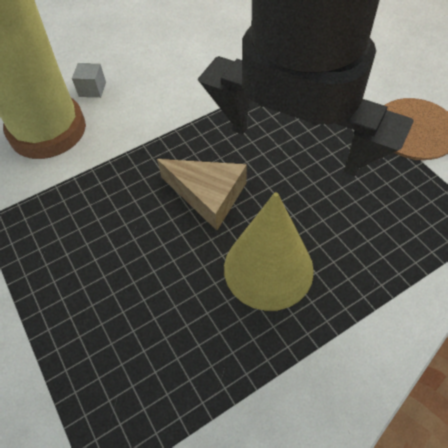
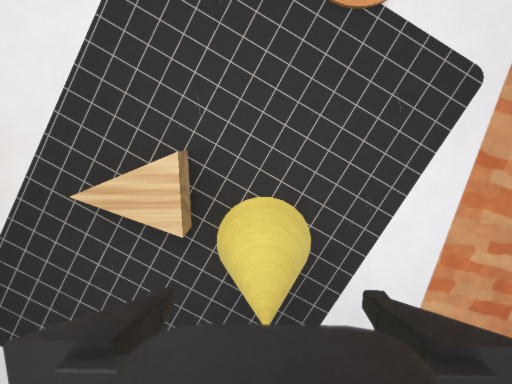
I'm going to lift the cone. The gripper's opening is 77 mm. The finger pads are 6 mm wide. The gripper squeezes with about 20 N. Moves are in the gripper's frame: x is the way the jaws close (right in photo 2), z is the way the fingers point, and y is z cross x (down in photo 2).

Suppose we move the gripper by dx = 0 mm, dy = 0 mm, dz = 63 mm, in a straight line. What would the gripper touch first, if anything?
Nothing

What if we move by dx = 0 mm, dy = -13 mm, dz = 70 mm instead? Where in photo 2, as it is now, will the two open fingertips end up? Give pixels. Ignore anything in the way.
[205, 221] and [325, 222]

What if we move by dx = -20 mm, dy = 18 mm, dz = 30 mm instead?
[154, 298] and [302, 300]

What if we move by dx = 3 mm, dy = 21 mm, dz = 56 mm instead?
[207, 281] and [334, 283]

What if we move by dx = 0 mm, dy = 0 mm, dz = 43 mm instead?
[196, 256] and [335, 258]

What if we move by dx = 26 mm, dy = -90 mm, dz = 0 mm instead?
[236, 65] and [453, 65]

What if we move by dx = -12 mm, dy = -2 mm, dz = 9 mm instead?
[152, 281] and [328, 283]
